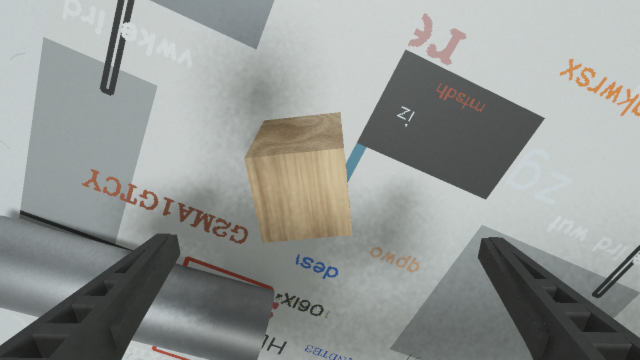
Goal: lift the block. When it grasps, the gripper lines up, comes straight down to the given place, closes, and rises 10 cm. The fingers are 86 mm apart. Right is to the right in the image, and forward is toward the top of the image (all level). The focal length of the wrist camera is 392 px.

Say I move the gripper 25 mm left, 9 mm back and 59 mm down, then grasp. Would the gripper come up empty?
No.

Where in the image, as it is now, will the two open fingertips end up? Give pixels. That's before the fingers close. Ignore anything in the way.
(171, 182) and (369, 183)

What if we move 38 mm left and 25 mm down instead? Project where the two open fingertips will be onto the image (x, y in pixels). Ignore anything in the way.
(97, 200) and (343, 203)

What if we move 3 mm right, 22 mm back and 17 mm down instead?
(214, 269) and (460, 272)
